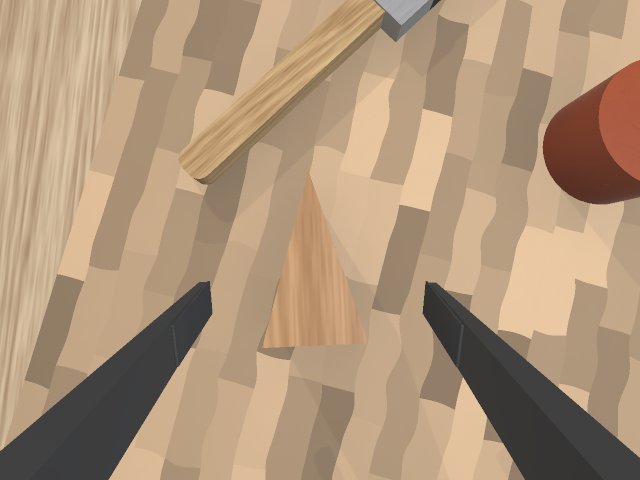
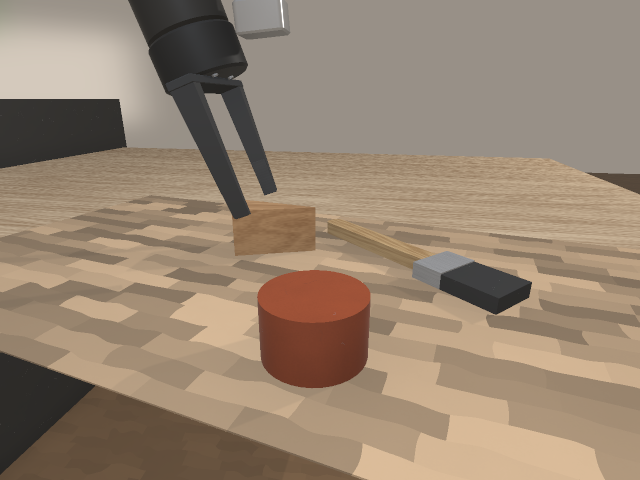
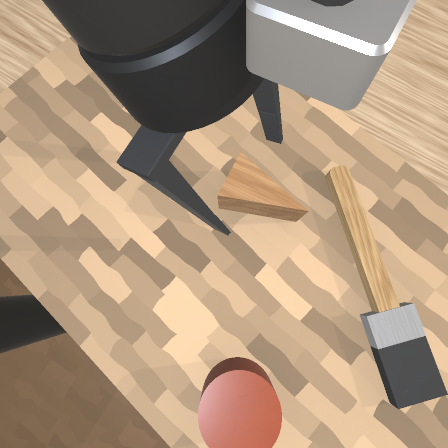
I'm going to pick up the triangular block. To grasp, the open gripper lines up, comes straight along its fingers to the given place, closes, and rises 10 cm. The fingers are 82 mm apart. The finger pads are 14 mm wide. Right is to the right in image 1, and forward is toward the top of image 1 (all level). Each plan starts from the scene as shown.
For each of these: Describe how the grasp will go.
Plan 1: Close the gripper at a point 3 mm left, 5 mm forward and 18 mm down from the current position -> It's held firmly, and lifts cleanly.
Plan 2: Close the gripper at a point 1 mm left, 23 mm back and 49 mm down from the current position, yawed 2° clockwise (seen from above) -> A finger hits the table on the way in.
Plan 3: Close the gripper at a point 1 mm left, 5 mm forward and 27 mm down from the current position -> It's held firmly, and lifts cleanly.
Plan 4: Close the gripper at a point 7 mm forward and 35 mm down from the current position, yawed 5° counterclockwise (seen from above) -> It's held firmly, and lifts cleanly.
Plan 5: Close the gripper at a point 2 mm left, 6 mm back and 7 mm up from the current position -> The fingers miss it, and close on air.
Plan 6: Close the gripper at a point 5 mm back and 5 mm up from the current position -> The fingers miss it, and close on air.
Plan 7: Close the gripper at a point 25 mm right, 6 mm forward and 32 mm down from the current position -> A finger hits the triangular block on the way in.
